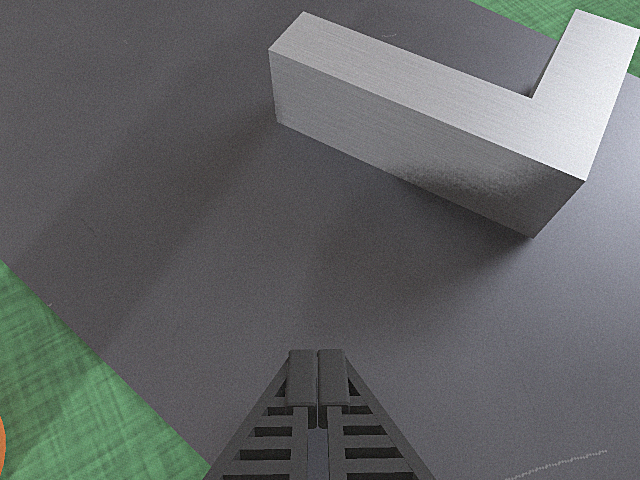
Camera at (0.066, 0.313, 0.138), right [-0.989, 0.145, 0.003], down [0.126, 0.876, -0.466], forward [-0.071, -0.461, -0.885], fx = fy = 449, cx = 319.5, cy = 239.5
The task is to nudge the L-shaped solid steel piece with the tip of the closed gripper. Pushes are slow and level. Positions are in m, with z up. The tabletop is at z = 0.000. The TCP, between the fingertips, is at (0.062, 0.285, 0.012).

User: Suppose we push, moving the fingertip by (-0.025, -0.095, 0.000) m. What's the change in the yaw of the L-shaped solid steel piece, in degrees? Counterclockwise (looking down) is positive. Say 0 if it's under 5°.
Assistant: -17

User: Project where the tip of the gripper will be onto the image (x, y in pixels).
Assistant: (345, 99)

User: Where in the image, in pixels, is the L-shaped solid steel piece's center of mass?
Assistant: (465, 116)

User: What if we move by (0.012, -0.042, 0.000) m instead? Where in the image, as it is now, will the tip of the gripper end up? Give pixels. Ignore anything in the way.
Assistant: (261, 233)
